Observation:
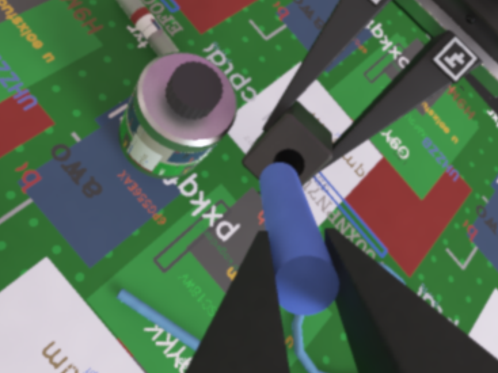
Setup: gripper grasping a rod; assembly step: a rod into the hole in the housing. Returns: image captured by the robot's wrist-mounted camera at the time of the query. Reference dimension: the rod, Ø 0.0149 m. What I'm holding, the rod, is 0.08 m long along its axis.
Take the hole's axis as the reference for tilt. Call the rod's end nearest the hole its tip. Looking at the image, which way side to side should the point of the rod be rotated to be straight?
Right
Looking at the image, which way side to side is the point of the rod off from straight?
Left
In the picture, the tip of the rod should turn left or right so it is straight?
right
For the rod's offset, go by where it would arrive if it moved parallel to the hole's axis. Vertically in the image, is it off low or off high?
High
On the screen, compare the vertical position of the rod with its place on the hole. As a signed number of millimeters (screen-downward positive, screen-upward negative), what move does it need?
+4.8 mm
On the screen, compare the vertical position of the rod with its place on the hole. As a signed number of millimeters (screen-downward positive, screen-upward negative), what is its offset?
-4.8 mm
